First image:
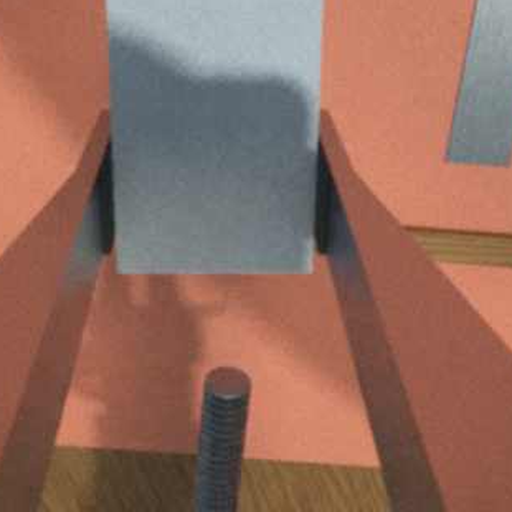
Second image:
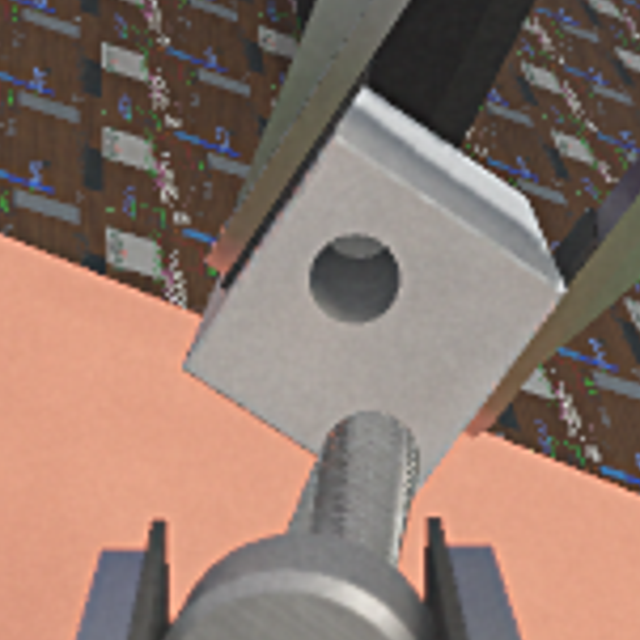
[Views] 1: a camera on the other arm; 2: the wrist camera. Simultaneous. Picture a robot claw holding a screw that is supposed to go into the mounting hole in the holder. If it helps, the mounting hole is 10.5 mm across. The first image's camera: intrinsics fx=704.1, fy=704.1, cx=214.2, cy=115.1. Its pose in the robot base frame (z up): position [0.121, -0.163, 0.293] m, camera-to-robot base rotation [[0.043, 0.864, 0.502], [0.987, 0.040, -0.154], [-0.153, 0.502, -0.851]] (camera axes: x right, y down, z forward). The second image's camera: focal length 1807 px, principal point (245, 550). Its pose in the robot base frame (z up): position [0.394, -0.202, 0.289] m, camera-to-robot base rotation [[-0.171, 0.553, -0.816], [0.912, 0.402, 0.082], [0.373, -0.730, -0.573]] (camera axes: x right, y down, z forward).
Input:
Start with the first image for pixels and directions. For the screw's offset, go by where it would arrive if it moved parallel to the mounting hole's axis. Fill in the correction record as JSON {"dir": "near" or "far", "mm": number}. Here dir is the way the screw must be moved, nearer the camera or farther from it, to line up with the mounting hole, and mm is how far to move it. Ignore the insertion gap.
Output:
{"dir": "near", "mm": 8}

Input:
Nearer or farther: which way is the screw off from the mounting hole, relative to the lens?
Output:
Farther

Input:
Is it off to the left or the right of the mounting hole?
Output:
right

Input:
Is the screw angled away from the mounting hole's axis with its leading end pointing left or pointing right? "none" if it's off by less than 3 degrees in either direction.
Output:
right
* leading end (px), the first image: (228, 379)
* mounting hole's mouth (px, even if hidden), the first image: (187, 242)
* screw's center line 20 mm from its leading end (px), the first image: (219, 460)
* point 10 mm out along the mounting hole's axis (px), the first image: (187, 291)
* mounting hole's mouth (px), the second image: (354, 279)
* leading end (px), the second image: (370, 457)
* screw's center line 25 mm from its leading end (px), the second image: (347, 530)
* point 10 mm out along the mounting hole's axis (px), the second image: (353, 298)
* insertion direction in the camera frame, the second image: [0.07, -0.35, 0.93]
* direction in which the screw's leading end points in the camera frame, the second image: [0.15, -0.30, 0.94]
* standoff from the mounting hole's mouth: 35 mm
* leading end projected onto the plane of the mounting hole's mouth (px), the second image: (373, 369)
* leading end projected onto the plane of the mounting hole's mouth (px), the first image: (229, 224)
